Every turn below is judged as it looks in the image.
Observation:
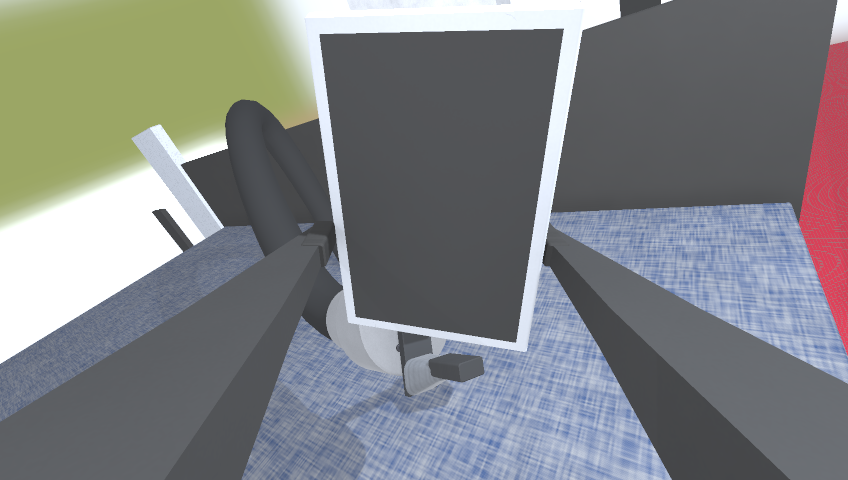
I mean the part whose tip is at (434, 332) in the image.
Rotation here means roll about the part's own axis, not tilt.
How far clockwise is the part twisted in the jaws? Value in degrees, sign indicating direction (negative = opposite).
16
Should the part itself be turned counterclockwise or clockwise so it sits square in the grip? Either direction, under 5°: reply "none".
counterclockwise
